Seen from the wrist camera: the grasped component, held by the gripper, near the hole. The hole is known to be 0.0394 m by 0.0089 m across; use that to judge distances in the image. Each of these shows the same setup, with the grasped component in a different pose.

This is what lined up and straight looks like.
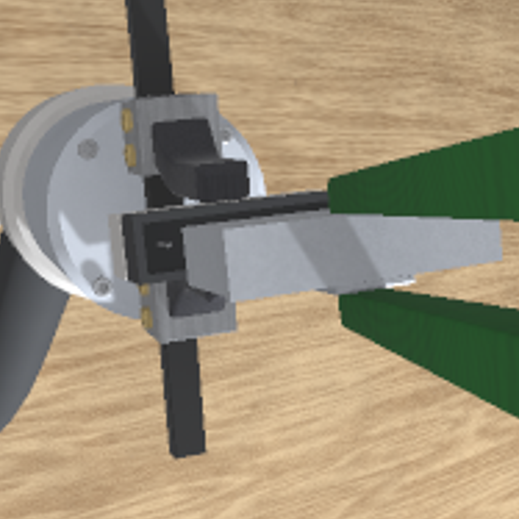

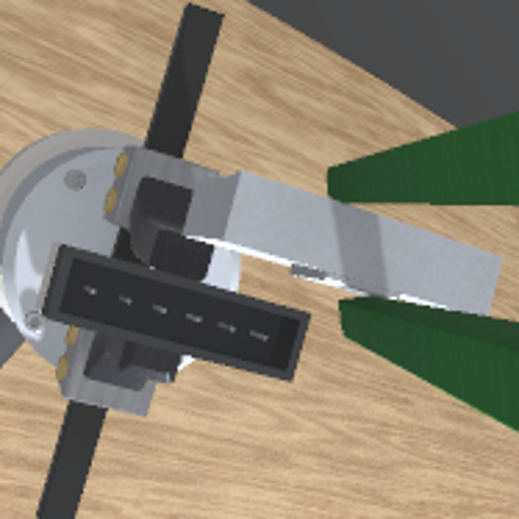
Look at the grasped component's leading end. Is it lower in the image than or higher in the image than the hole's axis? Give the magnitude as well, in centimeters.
higher, 1.54 cm

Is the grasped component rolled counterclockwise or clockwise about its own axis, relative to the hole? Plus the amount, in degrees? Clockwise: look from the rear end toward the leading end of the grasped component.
counterclockwise, 0.4°

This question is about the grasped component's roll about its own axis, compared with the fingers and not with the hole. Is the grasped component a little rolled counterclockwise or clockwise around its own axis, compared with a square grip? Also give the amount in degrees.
clockwise, 22.5°

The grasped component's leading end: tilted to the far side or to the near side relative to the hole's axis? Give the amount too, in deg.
near side, 2.1°
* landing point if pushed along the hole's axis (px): x=280, y=240

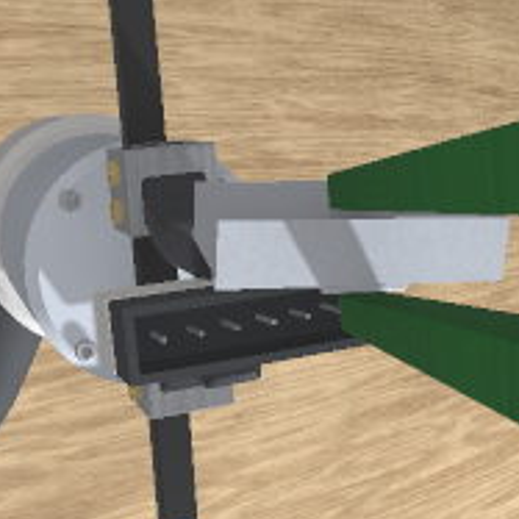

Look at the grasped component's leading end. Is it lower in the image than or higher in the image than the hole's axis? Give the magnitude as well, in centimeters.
higher, 1.95 cm

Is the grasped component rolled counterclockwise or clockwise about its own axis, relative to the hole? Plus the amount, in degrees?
clockwise, 4.5°

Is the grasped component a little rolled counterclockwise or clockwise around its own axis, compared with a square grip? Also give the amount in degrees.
clockwise, 5.8°

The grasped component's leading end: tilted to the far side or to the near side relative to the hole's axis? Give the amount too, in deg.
far side, 4.8°
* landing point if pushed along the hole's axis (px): x=307, y=207

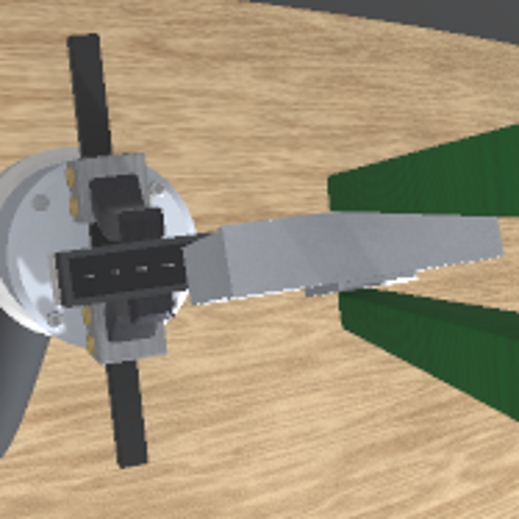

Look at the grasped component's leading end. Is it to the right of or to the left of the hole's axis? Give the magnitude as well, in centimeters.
right, 0.69 cm

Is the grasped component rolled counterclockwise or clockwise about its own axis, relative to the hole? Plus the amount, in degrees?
0.0°

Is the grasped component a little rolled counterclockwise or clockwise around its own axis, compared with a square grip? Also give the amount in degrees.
clockwise, 0.1°

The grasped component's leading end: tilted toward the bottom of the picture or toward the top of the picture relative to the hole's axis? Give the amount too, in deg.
down, 5.3°
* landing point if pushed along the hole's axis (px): x=190, y=264

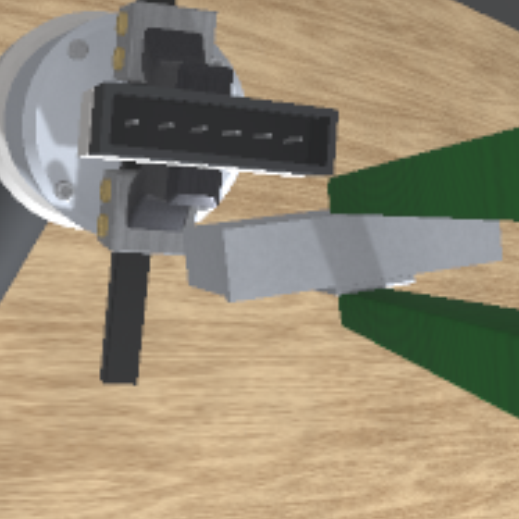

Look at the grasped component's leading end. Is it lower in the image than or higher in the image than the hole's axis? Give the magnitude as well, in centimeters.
lower, 1.74 cm

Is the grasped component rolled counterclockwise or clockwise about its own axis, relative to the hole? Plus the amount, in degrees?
counterclockwise, 11.2°

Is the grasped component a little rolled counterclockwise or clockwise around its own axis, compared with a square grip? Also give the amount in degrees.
0.0°

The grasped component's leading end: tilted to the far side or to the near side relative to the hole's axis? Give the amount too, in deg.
far side, 0.6°
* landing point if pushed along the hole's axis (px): x=256, y=231

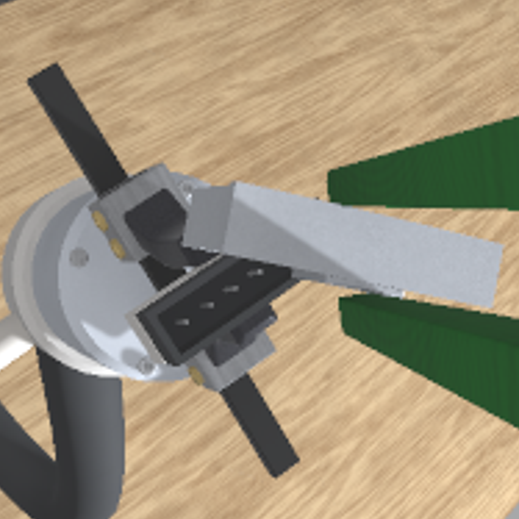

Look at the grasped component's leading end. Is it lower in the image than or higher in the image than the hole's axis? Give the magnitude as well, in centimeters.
higher, 0.43 cm

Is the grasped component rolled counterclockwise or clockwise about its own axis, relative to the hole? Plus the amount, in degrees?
clockwise, 43.0°

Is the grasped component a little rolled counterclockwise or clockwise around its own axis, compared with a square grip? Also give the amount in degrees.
clockwise, 18.0°

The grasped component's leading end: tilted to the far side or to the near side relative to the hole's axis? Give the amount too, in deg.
0.0°
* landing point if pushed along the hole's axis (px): x=229, y=261

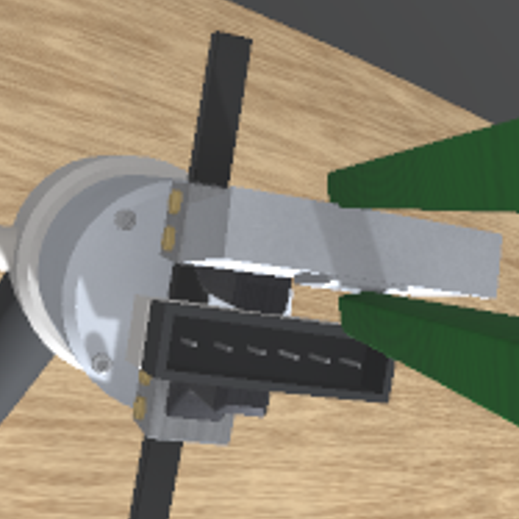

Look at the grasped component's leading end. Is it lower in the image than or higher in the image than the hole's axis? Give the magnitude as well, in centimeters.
higher, 1.69 cm

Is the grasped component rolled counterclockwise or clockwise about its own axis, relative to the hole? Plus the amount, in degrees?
counterclockwise, 0.6°

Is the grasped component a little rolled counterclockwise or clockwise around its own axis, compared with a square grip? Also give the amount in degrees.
clockwise, 15.2°
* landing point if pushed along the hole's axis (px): x=278, y=250

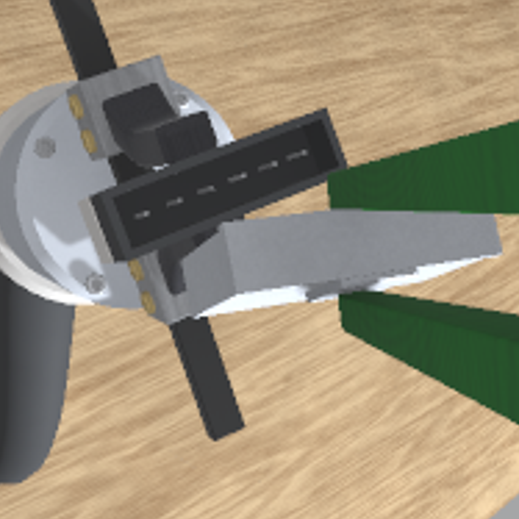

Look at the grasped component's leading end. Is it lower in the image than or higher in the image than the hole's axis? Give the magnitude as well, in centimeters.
lower, 1.58 cm

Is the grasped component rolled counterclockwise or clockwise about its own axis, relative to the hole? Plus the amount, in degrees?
clockwise, 13.8°

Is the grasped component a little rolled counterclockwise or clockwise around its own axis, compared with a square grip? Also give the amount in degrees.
clockwise, 0.4°

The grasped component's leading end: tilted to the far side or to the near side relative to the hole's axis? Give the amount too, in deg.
near side, 2.2°
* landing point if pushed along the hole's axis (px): x=270, y=271
